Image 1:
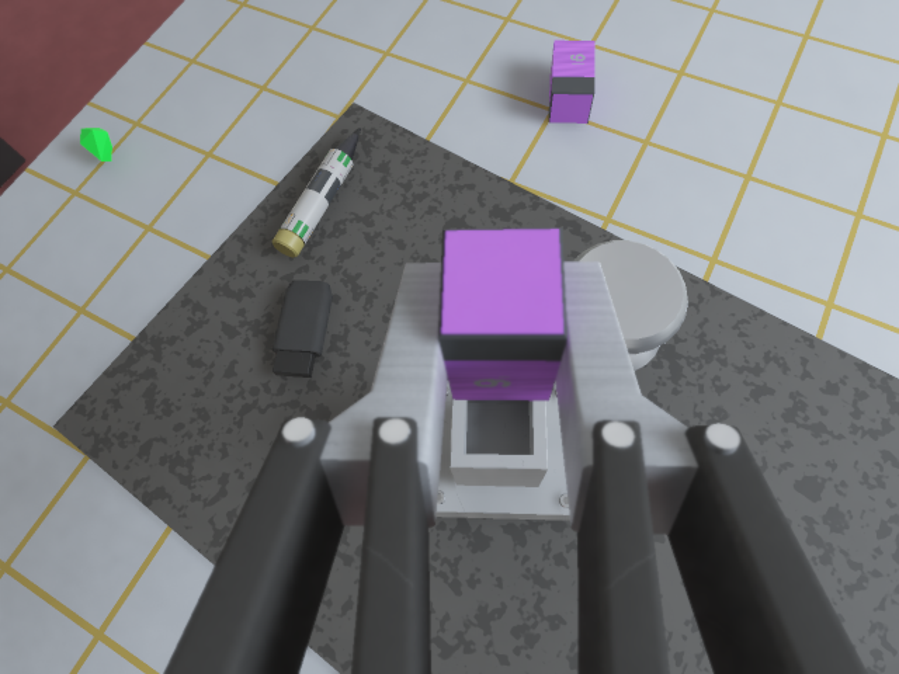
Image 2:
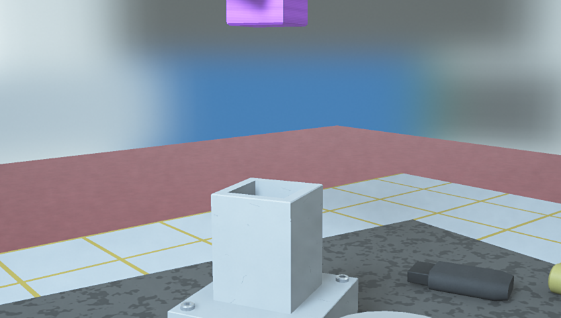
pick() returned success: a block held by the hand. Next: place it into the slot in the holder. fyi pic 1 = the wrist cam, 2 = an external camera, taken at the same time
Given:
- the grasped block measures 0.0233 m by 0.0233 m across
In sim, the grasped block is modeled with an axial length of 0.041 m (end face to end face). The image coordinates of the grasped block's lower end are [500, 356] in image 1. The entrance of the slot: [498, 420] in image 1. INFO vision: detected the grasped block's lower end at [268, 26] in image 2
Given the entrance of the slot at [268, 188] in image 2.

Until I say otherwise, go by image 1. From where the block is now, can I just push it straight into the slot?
Yes. It's lined up and straight, so guide it straight in.
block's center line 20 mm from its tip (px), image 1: [501, 324]
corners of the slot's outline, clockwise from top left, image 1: [464, 386], [532, 387], [534, 455], [463, 453]
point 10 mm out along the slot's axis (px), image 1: [498, 412]
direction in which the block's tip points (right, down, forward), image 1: [0.08, 0.38, 0.92]
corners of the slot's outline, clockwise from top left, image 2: [227, 192], [255, 180], [308, 185], [284, 198]
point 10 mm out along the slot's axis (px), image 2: [268, 164]
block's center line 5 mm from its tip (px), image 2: [268, 12]
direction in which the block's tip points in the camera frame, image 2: [0.00, 0.99, 0.17]
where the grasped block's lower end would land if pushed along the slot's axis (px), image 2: [269, 188]
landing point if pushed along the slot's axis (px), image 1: [498, 419]
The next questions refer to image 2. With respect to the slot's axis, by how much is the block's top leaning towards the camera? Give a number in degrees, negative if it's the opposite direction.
0
